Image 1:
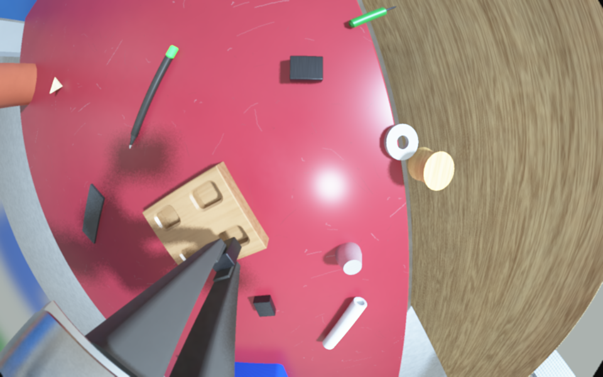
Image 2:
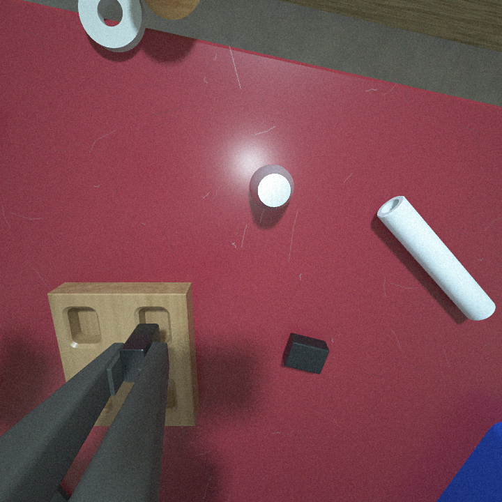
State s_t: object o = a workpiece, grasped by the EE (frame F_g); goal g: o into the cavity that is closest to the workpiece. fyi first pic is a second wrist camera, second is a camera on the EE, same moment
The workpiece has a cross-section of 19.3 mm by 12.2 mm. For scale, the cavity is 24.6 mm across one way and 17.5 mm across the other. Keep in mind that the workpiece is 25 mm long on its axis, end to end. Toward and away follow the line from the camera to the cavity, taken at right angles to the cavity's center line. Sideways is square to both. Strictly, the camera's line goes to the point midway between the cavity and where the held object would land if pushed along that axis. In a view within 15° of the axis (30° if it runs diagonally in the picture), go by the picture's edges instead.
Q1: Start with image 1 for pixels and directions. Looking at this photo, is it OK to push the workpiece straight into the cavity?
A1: Yes. It's lined up and straight, so slide it straight in.
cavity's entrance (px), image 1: [232, 238]
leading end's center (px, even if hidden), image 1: [229, 245]
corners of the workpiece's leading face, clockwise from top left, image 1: [217, 244], [234, 236], [241, 247], [224, 254]
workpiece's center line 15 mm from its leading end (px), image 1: [224, 256]
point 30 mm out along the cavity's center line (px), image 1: [222, 258]
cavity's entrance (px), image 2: [153, 327]
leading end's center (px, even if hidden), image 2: [149, 338]
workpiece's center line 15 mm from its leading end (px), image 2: [140, 354]
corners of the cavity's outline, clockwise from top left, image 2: [136, 309], [166, 309], [169, 345], [140, 345]
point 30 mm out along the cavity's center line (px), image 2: [134, 359]
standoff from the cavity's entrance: 9.7 mm
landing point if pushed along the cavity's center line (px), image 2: [155, 329]
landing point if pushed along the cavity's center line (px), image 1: [232, 239]
